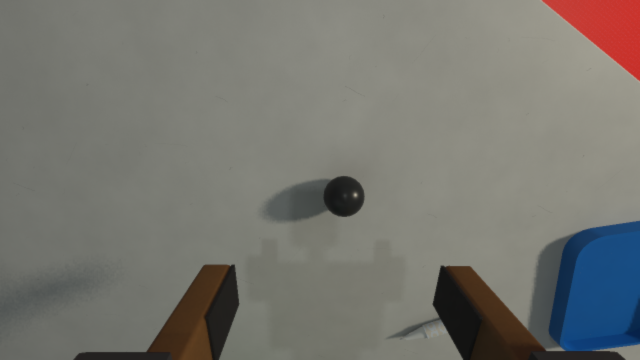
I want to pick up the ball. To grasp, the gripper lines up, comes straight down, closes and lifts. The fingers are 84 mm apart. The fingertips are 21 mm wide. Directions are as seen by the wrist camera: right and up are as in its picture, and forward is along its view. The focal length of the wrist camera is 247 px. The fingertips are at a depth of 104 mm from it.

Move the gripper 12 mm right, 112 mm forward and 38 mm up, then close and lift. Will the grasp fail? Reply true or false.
false

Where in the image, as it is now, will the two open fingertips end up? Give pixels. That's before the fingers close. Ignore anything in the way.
(294, 186) and (390, 188)

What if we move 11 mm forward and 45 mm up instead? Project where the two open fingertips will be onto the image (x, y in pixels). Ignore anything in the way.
(245, 177) and (425, 179)

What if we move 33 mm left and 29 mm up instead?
(159, 214) and (359, 216)

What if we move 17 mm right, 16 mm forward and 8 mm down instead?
(284, 286) and (455, 287)

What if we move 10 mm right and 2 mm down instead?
(261, 288) and (459, 288)
